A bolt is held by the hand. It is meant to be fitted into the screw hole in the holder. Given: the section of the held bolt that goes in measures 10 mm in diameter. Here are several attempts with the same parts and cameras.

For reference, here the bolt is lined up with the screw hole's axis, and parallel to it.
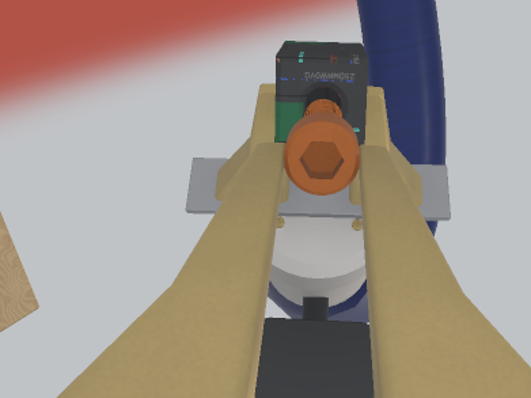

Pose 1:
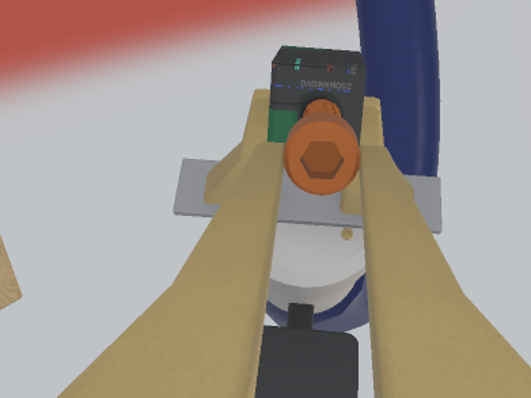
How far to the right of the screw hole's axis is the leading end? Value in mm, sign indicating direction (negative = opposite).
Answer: 1
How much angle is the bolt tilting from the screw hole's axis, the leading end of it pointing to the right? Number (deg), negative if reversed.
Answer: -1
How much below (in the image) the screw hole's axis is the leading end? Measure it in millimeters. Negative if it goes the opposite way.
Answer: -2
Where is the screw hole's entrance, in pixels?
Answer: (318, 115)
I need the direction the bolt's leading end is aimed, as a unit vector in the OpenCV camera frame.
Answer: [-0.01, -0.17, 0.99]

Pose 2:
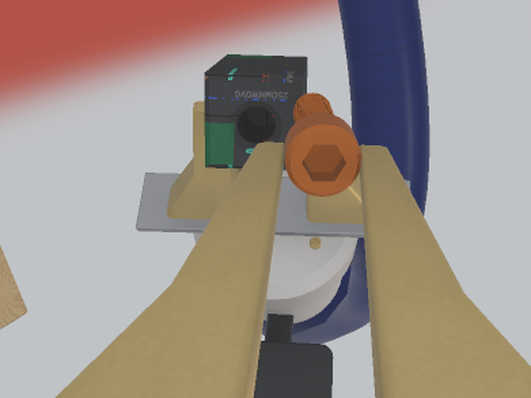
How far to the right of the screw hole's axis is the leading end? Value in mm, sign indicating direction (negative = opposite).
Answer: 15
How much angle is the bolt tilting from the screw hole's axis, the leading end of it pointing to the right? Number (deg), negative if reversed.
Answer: -5
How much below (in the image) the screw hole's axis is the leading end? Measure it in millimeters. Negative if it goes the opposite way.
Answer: -5
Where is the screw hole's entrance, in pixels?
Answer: (255, 126)
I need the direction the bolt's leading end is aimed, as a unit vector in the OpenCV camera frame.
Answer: [-0.09, -0.24, 0.97]

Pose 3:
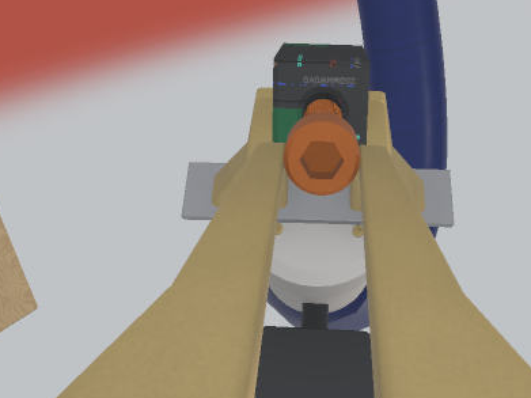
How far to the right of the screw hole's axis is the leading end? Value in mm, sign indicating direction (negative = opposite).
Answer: 0
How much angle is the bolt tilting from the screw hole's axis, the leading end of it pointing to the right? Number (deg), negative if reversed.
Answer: 0
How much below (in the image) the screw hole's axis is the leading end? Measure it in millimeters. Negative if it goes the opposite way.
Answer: 0
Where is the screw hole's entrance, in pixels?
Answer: (323, 111)
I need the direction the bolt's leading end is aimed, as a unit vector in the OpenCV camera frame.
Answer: [0.00, -0.18, 0.98]
